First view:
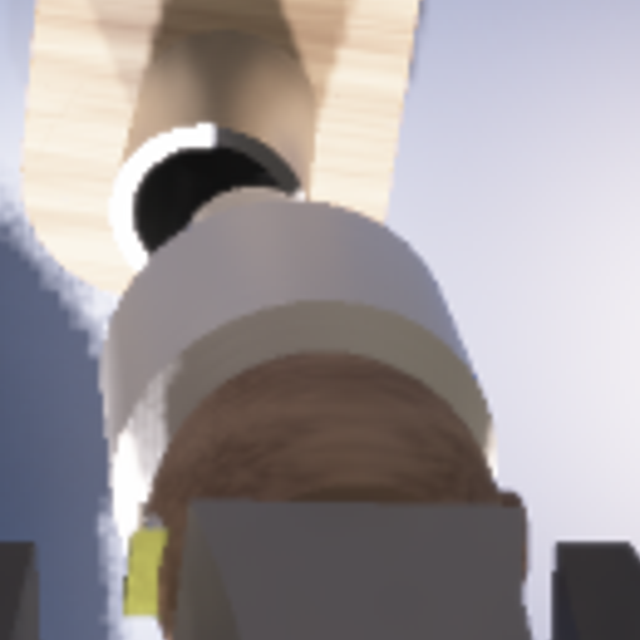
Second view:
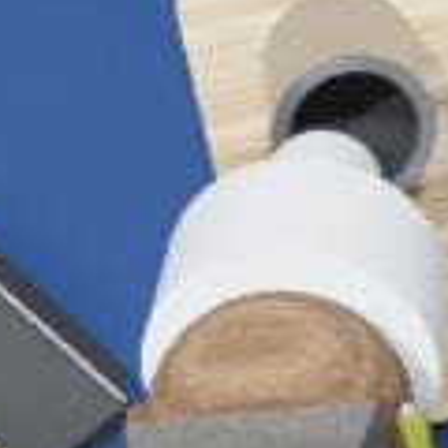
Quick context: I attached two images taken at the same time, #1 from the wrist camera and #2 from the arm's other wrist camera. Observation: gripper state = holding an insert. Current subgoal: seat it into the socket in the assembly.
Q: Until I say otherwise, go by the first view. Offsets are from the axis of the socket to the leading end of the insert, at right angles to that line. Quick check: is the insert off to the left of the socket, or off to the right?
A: It's off to the right.

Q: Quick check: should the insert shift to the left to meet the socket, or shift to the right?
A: It should shift to the left.
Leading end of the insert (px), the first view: [249, 247]
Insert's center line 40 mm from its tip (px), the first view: [340, 603]
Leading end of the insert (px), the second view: [324, 178]

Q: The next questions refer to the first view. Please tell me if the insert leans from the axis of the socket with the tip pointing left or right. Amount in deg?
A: Left, 10.5 degrees

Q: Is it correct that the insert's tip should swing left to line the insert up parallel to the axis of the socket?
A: No

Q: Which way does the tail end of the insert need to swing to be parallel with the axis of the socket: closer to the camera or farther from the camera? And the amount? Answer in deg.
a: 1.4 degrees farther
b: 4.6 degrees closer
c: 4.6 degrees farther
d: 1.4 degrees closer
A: c

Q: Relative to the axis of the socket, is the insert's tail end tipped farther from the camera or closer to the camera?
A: Closer
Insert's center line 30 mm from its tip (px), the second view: [286, 391]
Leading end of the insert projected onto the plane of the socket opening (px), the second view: [320, 151]

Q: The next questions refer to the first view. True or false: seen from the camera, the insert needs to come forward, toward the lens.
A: False
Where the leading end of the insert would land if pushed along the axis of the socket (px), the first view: [254, 208]
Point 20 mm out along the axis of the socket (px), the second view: [375, 237]
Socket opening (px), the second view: [354, 133]
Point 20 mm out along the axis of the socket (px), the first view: [182, 372]
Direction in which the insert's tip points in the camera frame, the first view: [-0.14, -0.26, 0.96]
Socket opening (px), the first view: [209, 215]

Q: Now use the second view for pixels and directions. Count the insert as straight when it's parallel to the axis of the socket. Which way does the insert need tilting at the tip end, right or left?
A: Left

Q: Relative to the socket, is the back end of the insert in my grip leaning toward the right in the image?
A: No

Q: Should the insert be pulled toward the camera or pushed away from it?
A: pulled

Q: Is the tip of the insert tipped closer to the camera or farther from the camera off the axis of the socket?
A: Closer
